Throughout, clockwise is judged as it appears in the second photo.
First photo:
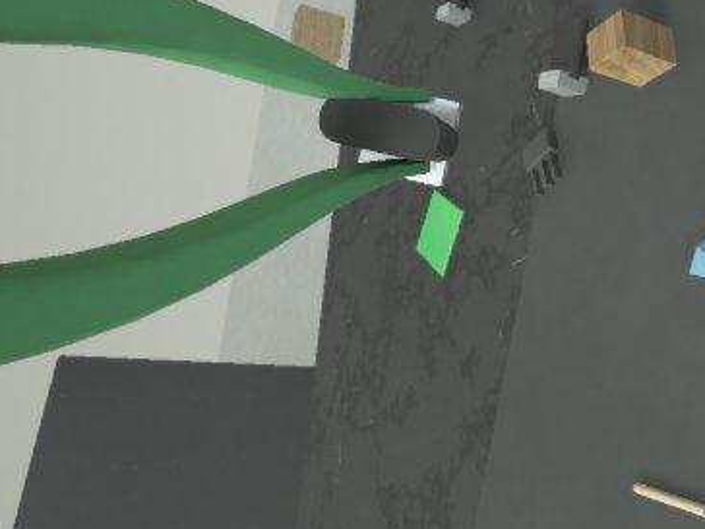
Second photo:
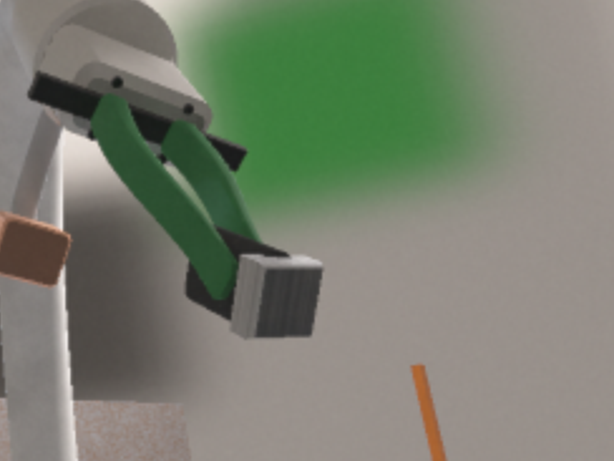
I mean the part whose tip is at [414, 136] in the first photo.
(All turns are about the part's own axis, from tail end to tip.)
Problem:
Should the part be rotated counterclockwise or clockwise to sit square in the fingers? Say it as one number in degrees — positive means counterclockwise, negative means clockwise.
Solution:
-13

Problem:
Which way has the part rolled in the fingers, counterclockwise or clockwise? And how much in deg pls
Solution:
counterclockwise, 13 degrees

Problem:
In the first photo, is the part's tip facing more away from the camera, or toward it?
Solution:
away
